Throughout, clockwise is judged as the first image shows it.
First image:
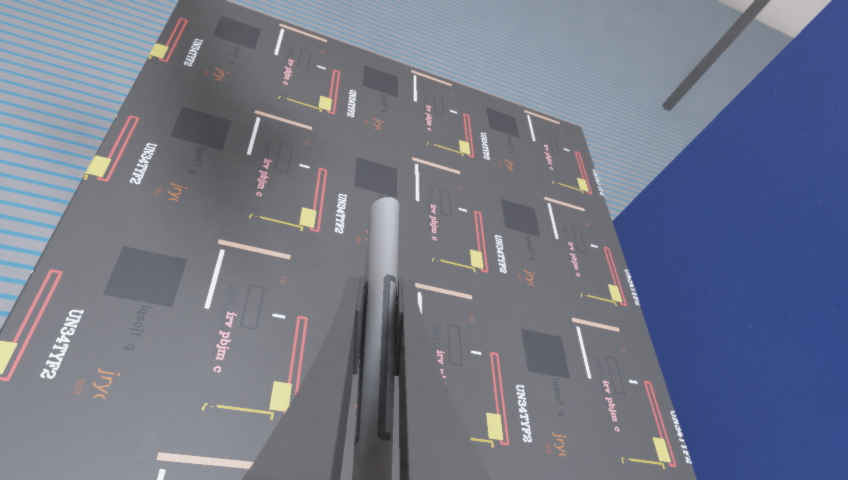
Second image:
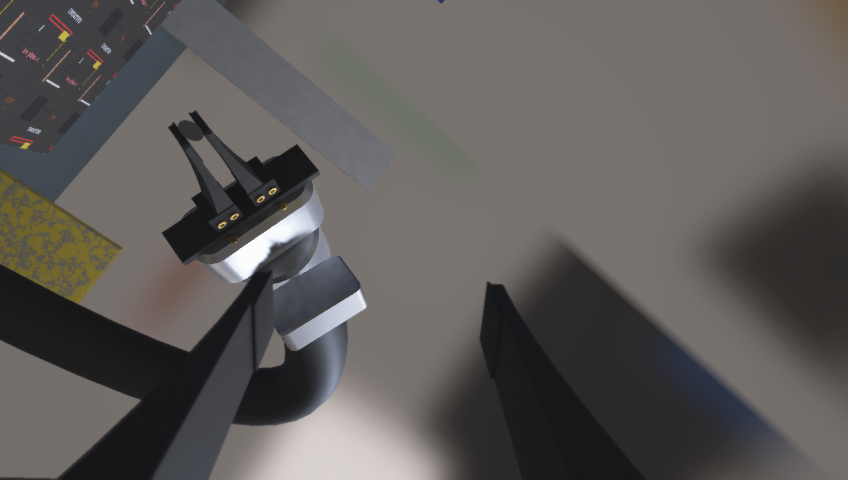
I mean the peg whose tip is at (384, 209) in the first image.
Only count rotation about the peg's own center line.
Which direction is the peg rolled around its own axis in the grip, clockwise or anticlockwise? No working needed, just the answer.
clockwise
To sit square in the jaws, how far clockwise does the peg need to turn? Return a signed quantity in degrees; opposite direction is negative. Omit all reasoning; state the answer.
-21
